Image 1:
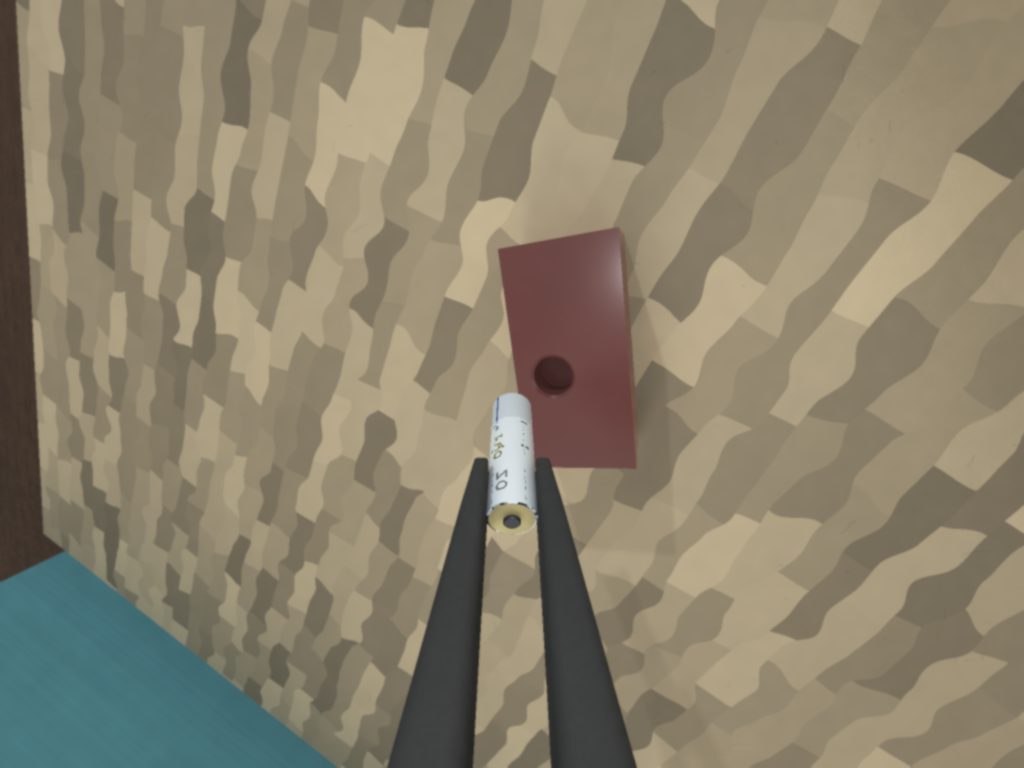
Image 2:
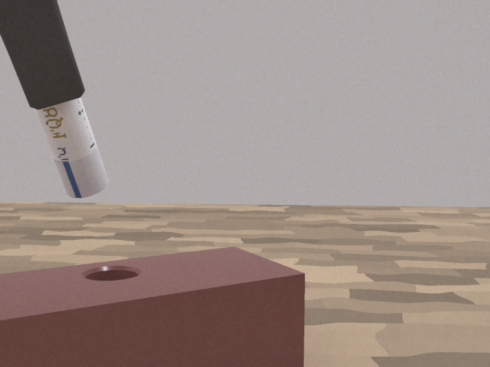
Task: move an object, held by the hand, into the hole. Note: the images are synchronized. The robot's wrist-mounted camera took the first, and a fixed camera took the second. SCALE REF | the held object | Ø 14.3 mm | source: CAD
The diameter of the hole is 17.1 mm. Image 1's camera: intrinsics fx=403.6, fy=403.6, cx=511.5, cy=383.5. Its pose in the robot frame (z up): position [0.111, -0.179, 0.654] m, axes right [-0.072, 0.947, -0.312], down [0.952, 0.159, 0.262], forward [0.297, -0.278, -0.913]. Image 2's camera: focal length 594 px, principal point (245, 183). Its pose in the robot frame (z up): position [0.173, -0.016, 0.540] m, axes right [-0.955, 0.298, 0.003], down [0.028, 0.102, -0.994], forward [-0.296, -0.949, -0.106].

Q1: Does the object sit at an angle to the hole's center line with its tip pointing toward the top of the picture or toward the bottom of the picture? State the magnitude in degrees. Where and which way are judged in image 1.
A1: 18° up

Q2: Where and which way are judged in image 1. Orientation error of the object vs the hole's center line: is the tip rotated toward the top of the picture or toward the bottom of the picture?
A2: up

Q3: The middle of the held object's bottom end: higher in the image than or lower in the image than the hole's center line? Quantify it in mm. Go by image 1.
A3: 5.8 mm lower

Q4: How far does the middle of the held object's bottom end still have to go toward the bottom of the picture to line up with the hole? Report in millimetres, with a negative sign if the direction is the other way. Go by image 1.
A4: -5.8

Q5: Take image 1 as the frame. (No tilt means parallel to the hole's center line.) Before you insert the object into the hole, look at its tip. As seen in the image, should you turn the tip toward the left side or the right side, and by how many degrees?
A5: The right side, 17 degrees

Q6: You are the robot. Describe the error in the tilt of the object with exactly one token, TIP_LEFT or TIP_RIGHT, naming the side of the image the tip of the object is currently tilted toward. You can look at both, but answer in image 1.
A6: TIP_LEFT
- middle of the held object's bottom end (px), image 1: (511, 407)
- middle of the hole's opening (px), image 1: (552, 376)
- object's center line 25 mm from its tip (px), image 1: (511, 454)
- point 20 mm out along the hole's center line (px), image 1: (540, 389)
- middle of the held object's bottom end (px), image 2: (88, 187)
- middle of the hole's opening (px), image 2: (111, 272)
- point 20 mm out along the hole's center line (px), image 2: (110, 212)
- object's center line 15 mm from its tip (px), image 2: (73, 148)
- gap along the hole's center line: 27.6 mm
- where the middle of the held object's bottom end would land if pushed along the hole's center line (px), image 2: (90, 268)
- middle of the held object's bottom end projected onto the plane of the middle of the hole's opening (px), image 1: (531, 387)
